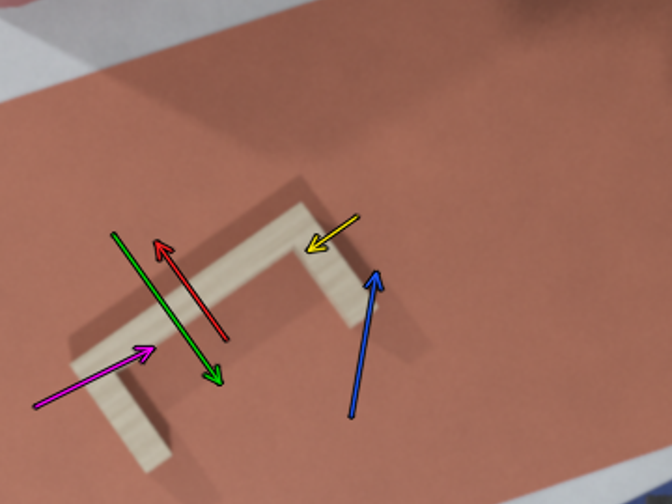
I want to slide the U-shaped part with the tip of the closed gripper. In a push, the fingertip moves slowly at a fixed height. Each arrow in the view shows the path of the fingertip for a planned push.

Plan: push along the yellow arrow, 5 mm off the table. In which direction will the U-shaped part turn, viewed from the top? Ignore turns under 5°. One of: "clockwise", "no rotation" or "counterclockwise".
no rotation
